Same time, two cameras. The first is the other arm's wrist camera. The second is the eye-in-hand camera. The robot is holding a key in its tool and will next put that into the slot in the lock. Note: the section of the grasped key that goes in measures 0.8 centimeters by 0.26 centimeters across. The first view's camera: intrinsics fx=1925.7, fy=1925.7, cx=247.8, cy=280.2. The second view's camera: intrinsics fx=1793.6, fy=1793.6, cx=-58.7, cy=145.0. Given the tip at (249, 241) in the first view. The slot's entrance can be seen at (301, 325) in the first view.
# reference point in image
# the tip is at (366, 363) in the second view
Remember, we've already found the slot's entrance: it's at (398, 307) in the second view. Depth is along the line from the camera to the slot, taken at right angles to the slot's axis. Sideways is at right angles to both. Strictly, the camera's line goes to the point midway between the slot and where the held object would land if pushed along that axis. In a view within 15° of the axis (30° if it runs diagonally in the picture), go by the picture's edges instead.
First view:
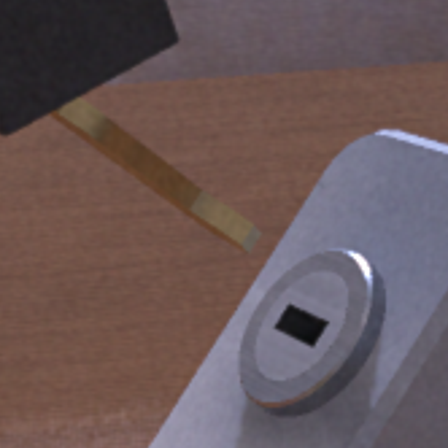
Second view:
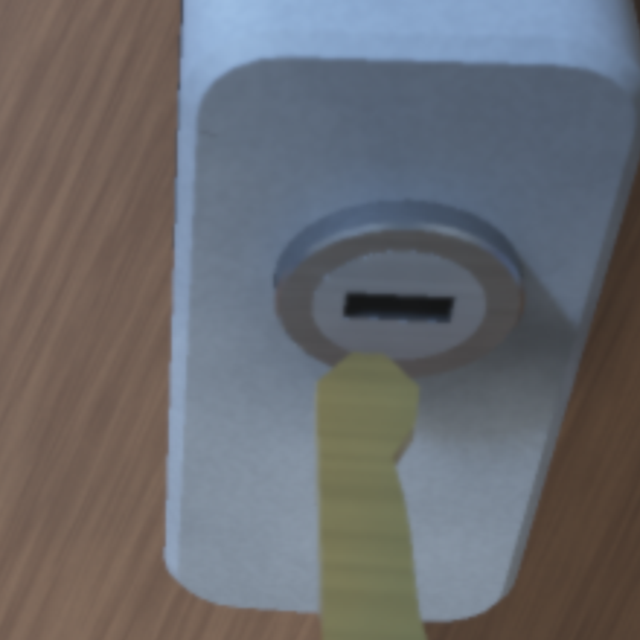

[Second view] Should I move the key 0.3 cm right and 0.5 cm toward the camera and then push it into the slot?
Not yet. That move goes the wrong way. Move the key 0.3 cm right and 0.5 cm away from the camera. Then push it straight in.
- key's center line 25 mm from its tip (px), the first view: (84, 120)
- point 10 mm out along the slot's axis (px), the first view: (239, 281)
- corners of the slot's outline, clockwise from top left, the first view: (289, 303), (330, 322), (313, 348), (273, 328)
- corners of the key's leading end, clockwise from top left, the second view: (352, 352), (384, 353), (380, 374), (349, 372)
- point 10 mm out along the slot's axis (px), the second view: (404, 405)
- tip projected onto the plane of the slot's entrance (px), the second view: (361, 269)
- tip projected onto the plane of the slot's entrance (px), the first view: (307, 284)

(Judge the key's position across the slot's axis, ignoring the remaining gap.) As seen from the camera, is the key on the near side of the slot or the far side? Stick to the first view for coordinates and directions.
far

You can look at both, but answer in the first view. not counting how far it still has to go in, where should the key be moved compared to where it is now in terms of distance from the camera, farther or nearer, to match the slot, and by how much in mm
nearer, 4 mm

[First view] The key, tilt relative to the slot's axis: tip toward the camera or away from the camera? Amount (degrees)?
0.0°
